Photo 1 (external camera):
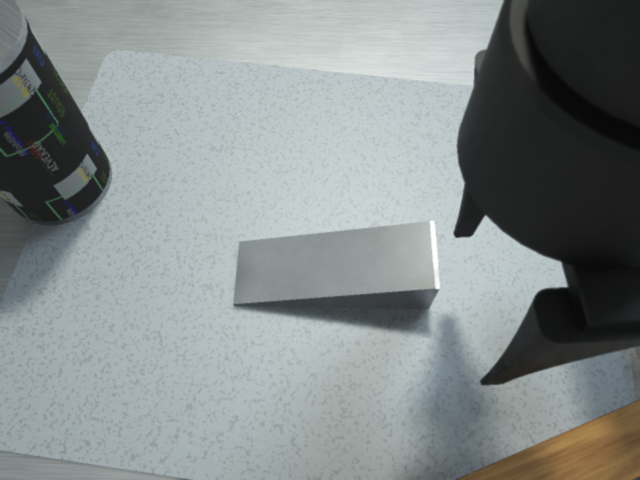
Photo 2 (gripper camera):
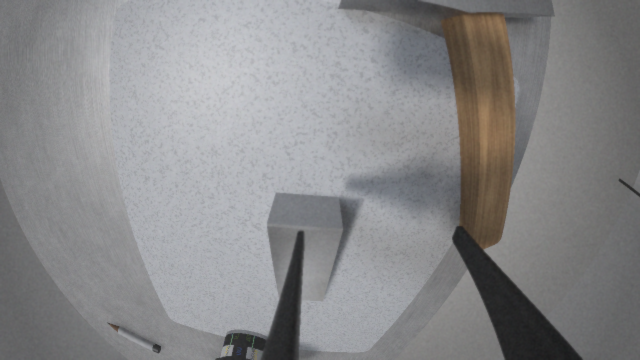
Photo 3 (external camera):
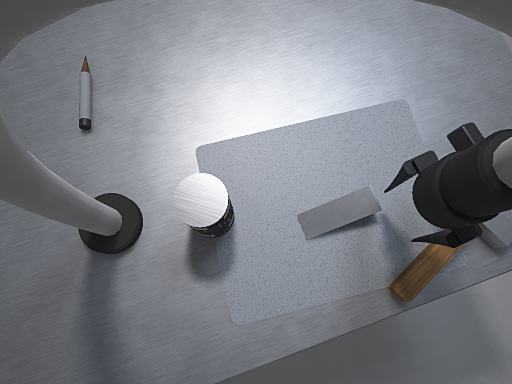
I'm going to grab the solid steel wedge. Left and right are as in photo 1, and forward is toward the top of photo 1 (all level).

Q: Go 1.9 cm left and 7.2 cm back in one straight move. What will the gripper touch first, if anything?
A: Nothing
